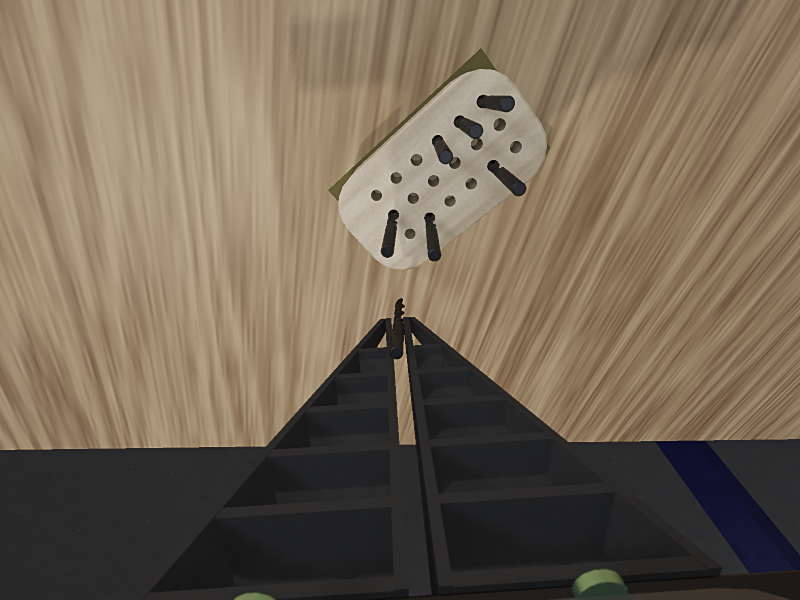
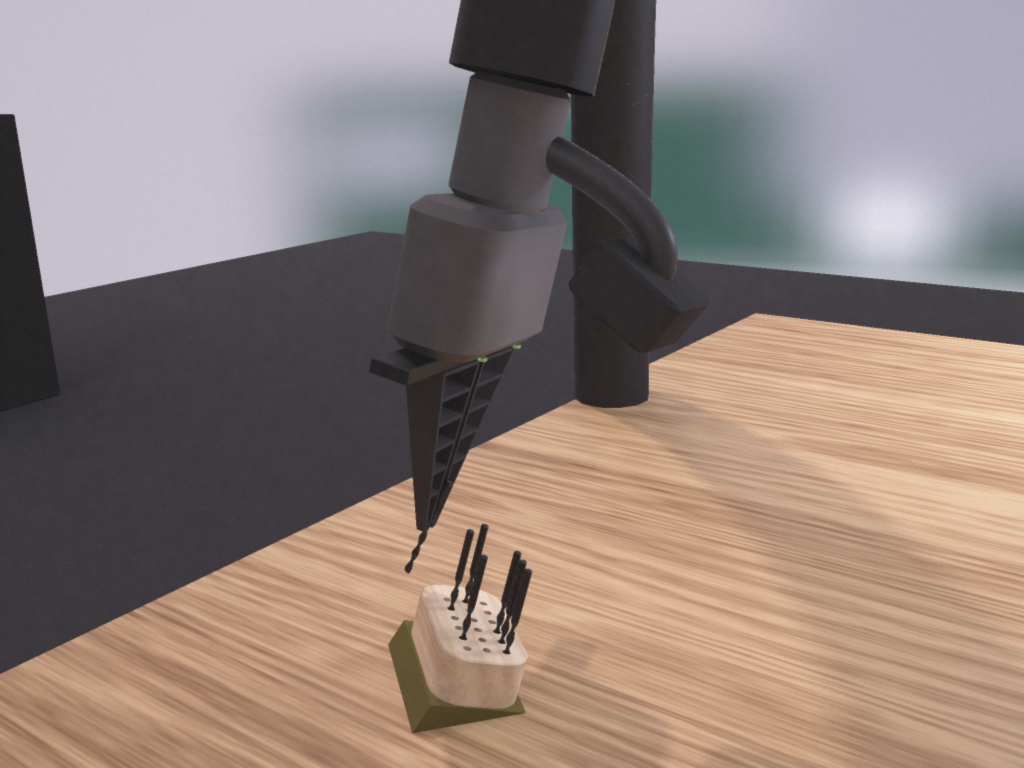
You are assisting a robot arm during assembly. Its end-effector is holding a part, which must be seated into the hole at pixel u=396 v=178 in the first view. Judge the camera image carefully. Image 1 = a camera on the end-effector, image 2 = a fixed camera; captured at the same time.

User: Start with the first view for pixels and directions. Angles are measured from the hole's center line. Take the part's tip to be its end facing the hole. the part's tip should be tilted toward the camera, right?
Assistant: yes
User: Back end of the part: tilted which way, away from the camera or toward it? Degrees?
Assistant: Toward the camera, 11°
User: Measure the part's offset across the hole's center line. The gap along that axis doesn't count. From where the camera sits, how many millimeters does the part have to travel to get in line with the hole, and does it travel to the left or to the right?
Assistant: 6 mm, to the left
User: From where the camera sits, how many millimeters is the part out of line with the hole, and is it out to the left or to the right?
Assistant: 6 mm, to the right
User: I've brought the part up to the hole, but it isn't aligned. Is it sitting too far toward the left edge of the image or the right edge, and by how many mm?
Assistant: The right edge, 6 mm
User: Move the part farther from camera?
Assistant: No
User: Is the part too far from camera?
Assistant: Yes
